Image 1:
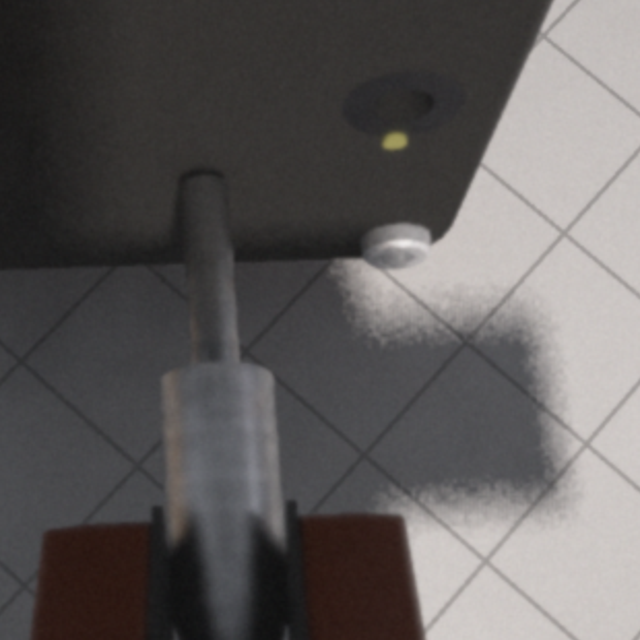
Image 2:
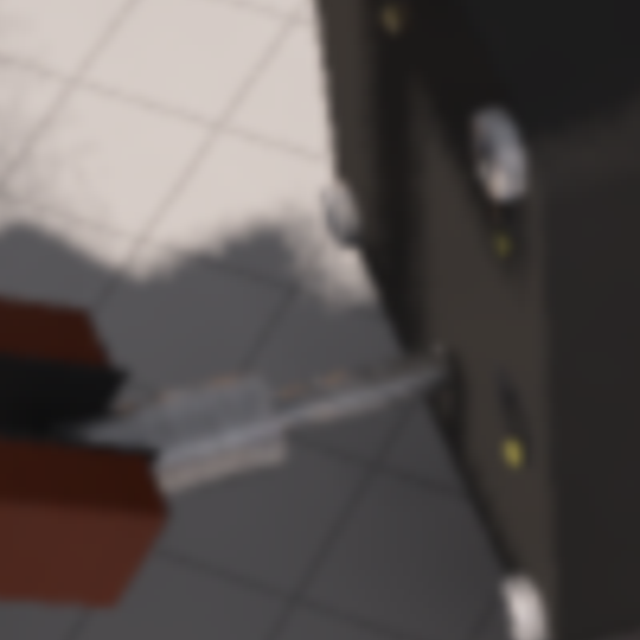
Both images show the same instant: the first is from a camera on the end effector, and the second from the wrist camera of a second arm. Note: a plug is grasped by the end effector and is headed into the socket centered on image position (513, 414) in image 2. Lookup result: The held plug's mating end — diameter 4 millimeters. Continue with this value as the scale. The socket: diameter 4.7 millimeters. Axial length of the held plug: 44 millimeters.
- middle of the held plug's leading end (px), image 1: [204, 180]
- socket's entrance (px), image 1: [403, 105]
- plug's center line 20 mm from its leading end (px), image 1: [217, 404]
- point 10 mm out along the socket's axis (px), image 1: [412, 227]
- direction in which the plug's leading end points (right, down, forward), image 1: [-0.07, -0.98, 0.21]
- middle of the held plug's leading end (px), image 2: [451, 365]
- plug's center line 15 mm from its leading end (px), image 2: [300, 409]
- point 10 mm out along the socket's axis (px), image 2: [406, 447]
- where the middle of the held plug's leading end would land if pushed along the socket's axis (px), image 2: [459, 362]
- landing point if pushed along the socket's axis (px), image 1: [203, 172]
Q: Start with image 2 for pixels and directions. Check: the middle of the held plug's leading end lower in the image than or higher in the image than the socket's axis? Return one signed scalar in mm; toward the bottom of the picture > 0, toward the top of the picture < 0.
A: -5.9
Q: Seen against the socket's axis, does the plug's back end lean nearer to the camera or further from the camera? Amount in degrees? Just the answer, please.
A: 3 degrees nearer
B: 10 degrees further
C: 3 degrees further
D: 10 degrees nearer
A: A
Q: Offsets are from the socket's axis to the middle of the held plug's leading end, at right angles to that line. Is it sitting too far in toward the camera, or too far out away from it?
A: Too far out away from it
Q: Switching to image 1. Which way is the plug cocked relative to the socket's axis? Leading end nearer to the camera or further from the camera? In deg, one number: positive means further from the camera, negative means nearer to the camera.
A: 2
